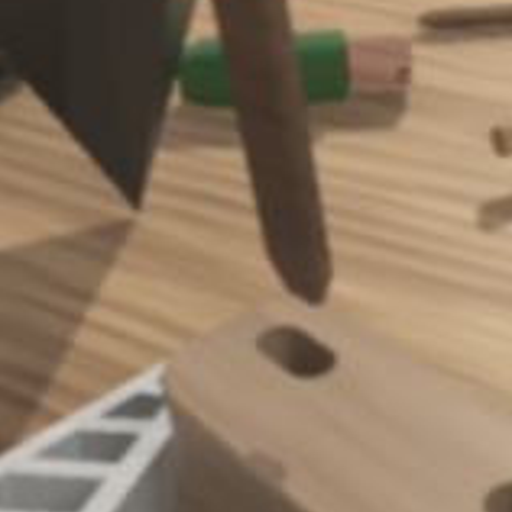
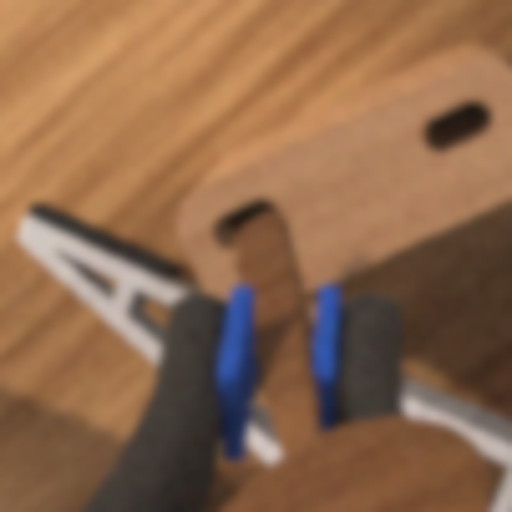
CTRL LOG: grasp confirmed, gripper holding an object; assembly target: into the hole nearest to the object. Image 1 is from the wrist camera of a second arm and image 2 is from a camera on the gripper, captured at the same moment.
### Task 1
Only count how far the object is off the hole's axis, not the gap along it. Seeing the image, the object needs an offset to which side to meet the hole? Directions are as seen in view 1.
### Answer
The left
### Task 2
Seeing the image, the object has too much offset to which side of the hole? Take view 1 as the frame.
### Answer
The right
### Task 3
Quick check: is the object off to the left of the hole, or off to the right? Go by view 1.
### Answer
It's off to the right.
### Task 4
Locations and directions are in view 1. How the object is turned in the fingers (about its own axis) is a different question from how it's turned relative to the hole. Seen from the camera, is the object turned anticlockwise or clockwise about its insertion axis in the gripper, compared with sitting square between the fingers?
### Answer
Anticlockwise
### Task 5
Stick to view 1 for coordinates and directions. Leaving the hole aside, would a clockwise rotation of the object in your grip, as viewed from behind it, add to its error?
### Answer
No
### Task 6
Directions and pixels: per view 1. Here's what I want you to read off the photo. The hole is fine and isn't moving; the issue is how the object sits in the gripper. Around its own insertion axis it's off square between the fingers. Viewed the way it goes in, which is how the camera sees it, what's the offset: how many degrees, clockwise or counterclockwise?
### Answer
30 degrees counterclockwise
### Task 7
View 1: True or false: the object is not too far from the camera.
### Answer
True
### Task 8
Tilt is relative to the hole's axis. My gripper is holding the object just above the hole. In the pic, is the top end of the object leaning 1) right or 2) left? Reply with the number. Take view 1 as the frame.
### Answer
2
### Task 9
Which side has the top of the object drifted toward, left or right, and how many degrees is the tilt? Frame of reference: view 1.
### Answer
Left, 2°
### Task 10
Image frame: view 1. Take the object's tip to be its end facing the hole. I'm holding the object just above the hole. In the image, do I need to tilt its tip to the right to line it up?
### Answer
No
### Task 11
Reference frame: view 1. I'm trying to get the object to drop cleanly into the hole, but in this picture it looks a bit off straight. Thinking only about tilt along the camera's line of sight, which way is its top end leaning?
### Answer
Toward the camera
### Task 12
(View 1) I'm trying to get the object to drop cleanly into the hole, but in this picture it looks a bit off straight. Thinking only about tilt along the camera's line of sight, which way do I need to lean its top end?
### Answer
Away from the camera
